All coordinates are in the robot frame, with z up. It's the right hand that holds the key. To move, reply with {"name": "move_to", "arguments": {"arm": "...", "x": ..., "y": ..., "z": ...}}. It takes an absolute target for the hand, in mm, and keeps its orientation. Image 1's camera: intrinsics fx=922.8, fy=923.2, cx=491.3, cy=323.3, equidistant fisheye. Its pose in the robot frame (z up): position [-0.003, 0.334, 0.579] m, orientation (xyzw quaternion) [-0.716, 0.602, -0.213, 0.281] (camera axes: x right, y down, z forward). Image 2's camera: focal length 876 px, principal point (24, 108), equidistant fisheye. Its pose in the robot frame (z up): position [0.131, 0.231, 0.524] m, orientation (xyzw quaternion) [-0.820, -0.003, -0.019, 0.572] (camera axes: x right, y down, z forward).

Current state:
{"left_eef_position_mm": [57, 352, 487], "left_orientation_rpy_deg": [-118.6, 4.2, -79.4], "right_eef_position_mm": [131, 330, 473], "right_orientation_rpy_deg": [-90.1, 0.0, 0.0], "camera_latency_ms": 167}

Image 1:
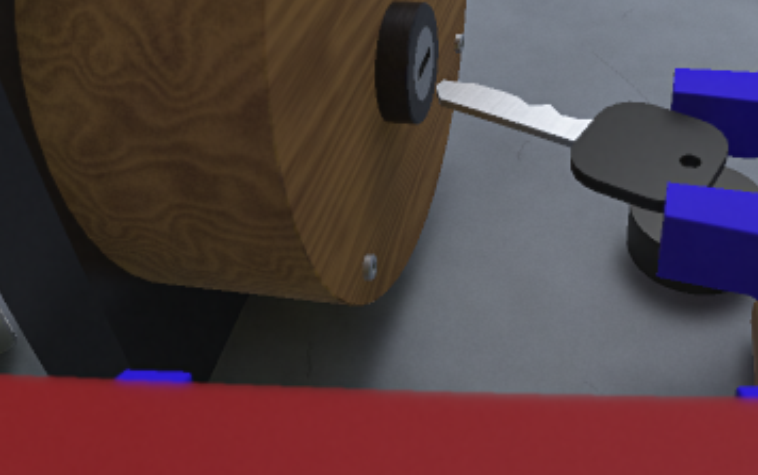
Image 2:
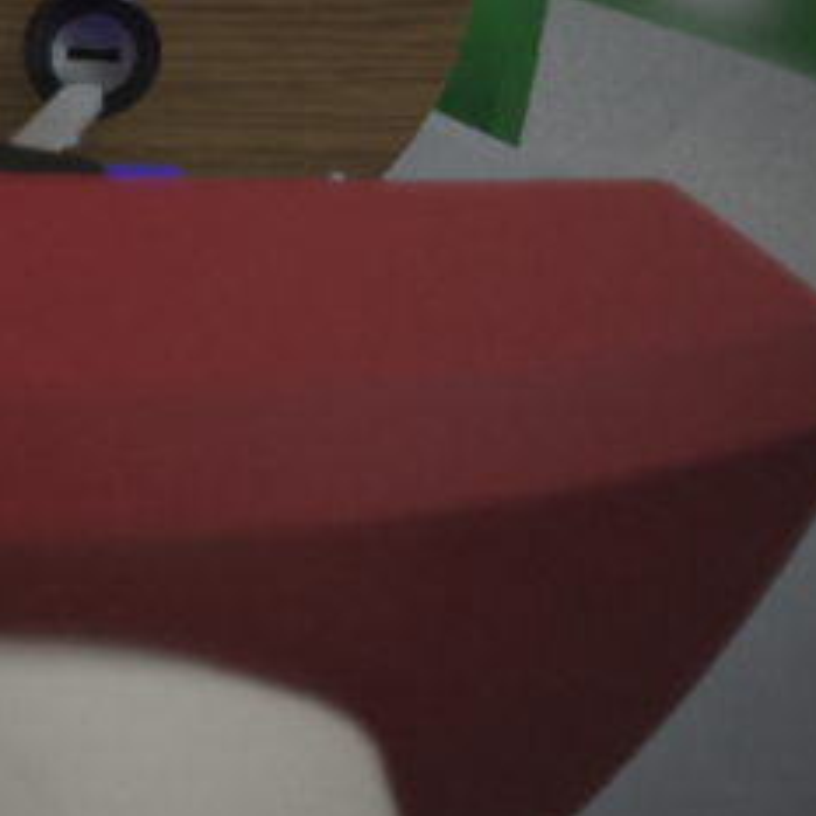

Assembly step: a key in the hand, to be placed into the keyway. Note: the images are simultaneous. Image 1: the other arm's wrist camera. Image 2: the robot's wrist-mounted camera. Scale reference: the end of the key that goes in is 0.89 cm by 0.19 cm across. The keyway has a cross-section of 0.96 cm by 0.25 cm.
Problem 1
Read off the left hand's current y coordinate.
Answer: 352
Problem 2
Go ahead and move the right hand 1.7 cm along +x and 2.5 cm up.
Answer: {"name": "move_to", "arguments": {"arm": "right", "x": 148, "y": 330, "z": 498}}
